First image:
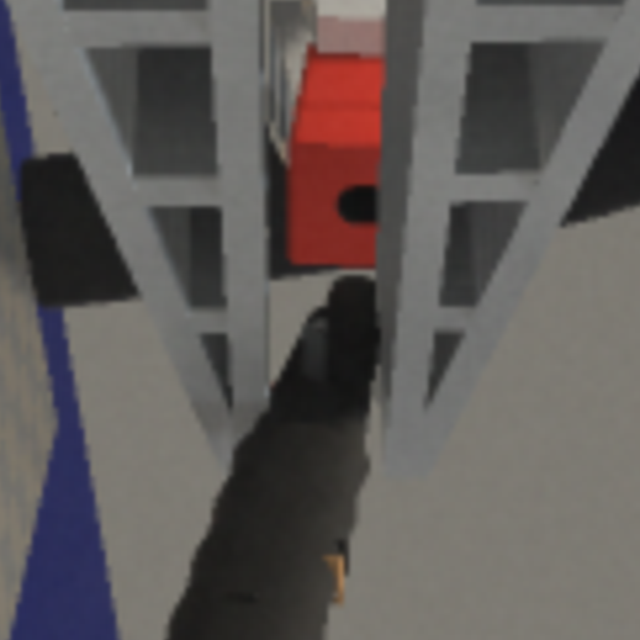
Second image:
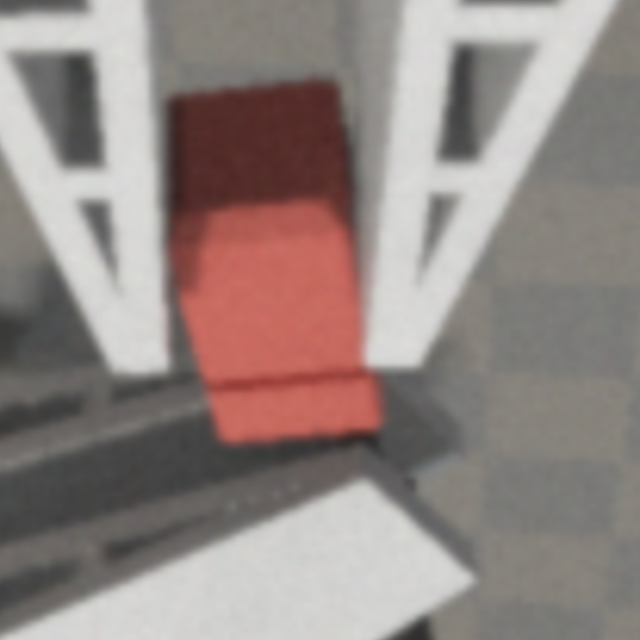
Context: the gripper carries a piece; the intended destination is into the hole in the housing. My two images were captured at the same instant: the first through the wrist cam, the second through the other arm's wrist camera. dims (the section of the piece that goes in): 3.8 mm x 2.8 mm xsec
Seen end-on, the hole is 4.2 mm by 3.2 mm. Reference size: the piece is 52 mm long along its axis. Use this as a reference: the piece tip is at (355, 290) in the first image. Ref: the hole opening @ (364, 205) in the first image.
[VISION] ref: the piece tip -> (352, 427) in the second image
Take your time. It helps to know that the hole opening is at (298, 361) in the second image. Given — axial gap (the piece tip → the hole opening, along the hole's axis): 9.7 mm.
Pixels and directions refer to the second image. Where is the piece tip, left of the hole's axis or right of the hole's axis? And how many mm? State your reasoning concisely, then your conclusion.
Leading end at (352, 427), hole at (298, 361)
Gap along the axis ≈ 9.7 mm
Pushed straight in, it lands at (337, 355)
Its miss has a component of 39.4 px right
Scale that way ≈ 14.67 px/mm
Offset = 39.4 / 14.67 = 2.7 mm
=> right, 2.7 mm
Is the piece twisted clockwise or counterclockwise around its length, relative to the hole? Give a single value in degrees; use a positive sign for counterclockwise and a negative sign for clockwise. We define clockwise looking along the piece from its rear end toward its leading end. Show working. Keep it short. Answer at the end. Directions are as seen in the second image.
Across its leading end, its midline runs from (332, 429) to (372, 426)
Matched to the hole, that would run from (333, 429) to (372, 426)
So it's rolled about 2° counterclockwise
=> +2
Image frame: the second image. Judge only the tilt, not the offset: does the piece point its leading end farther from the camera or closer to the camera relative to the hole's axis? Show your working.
Leading end at (352, 427)
30 mm back along its center line: (388, 582)
If it were straight, that would be at (390, 615)
The difference has a component of 32.4 px farther from the camera
At about 11.0 px/mm, that's 32.4 / 11.0 = 2.9 mm
Its rear end leans asin(2.9 / 30) = 6° that way, so its leading end points closer to the camera
=> closer
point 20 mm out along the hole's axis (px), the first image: (352, 323)
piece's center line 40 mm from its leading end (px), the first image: (255, 603)
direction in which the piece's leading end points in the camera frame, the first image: [0.19, -0.45, 0.87]
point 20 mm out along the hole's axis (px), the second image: (331, 504)
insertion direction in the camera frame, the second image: [-0.16, -0.59, -0.79]
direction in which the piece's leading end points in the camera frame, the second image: [-0.16, -0.51, -0.85]
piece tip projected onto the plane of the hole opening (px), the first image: (361, 236)
